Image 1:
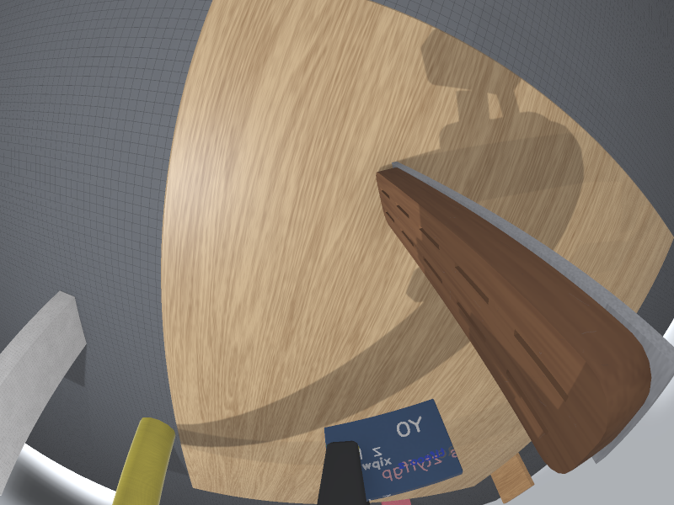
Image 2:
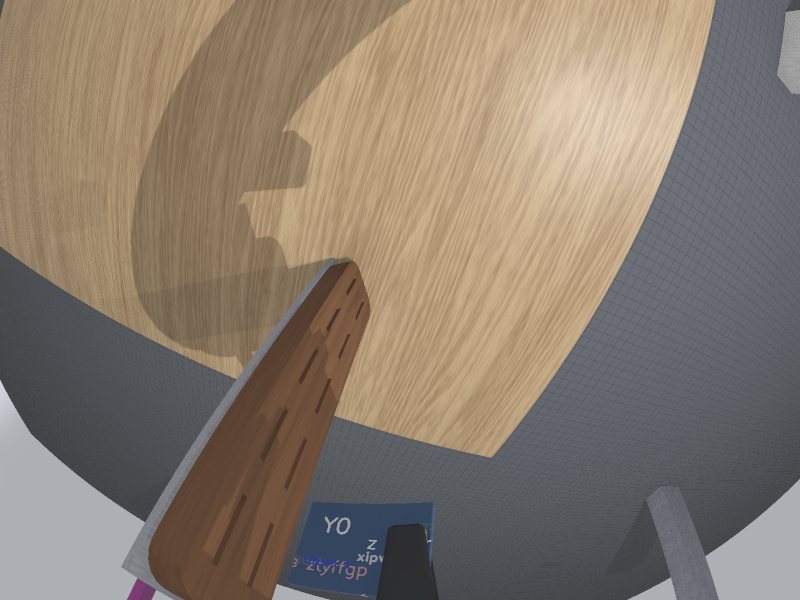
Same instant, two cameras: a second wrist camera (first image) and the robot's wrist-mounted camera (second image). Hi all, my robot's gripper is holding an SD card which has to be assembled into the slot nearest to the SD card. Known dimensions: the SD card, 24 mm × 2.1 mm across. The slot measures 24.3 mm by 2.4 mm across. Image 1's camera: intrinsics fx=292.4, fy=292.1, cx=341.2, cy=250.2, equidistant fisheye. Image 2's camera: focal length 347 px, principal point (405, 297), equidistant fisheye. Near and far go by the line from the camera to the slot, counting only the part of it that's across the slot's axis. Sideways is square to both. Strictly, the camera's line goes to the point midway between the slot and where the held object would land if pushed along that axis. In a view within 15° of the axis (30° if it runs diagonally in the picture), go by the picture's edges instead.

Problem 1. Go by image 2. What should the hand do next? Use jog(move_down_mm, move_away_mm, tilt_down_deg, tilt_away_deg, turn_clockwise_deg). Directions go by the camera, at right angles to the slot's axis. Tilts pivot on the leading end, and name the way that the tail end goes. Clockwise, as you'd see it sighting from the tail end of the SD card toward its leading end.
jog(0.1, -0.1, 0, 0, 0)
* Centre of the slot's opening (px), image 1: (526, 400)
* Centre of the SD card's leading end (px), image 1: (447, 434)
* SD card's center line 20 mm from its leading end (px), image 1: (373, 456)
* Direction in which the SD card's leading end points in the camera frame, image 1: [0.96, -0.27, -0.01]
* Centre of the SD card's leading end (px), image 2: (301, 542)
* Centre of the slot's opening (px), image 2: (229, 529)
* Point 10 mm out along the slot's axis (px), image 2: (257, 535)
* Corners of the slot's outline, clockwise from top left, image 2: (242, 493), (247, 498), (217, 566), (211, 563)
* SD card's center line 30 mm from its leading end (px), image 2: (422, 549)
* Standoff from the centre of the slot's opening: 23.9 mm
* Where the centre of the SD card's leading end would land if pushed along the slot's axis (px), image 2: (230, 529)
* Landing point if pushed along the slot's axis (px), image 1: (526, 400)
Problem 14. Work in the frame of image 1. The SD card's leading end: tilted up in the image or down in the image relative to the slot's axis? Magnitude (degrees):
0°
